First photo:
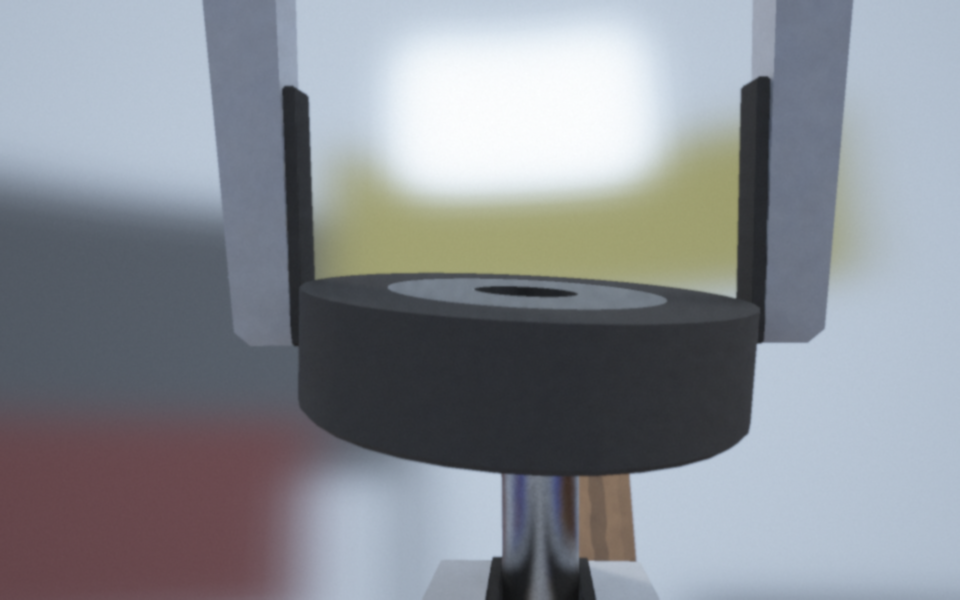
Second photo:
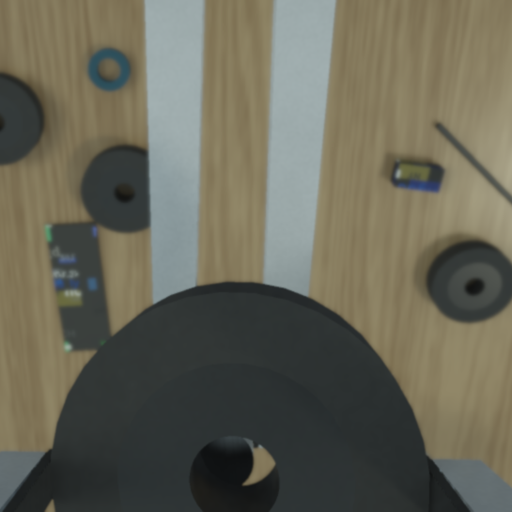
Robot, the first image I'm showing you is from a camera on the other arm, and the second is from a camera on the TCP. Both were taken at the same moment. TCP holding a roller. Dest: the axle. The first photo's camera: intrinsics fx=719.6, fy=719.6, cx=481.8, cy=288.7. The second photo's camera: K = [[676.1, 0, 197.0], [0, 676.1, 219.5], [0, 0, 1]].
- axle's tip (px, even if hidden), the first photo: (539, 430)
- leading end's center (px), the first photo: (520, 401)
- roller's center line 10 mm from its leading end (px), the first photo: (524, 319)
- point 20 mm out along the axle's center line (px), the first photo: (538, 273)
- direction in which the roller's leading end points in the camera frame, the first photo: [-0.04, 0.99, 0.10]
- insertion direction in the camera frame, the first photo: [0.01, 1.00, 0.09]
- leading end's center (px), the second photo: (239, 446)
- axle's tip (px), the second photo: (223, 461)
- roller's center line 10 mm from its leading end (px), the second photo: (235, 471)
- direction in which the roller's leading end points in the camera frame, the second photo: [0.11, -0.03, 0.99]
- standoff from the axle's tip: 4.8 mm
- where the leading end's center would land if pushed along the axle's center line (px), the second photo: (238, 435)
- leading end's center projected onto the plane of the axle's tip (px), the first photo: (520, 441)
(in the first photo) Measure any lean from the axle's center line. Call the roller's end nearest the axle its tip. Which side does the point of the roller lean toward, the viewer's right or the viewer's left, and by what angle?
The viewer's left, 3.1°
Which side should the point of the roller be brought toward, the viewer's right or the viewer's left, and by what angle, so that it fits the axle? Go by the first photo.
The viewer's right, 3.1°
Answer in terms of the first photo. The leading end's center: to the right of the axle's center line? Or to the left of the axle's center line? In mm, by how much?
2.3 mm left
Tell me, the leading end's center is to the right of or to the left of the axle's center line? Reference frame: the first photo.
left
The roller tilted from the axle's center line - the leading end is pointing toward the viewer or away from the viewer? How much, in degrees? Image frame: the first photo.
0.0°
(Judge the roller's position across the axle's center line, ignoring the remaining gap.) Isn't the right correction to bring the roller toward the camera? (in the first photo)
No
